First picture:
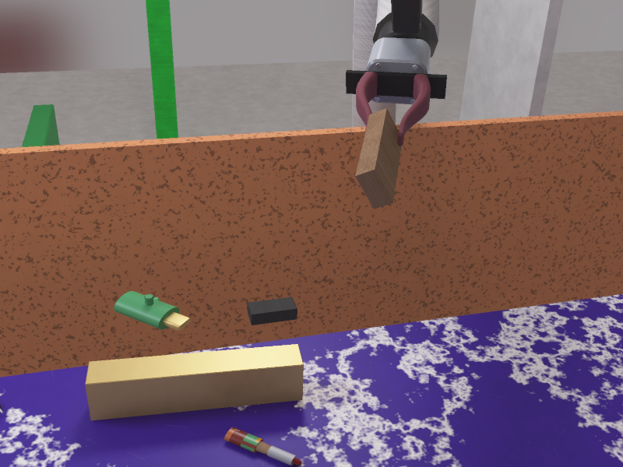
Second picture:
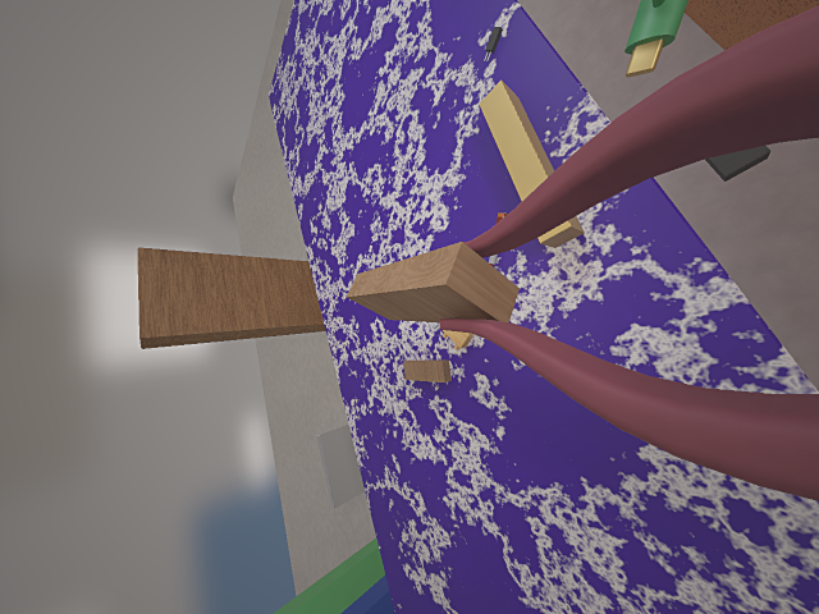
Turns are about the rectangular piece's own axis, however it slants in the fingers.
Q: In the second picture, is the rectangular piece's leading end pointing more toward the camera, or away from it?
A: Away
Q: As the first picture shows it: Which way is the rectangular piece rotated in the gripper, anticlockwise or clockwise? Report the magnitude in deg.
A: Anticlockwise, 26 deg
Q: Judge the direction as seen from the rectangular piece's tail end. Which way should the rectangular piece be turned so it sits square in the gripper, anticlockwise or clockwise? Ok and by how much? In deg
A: Anticlockwise, 26 deg
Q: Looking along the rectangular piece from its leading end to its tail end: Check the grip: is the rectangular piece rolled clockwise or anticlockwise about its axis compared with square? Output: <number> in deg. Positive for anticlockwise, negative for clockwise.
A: +26
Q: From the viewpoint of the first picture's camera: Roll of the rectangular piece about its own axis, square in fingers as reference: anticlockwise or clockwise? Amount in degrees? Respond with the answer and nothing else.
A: Anticlockwise, 26 deg
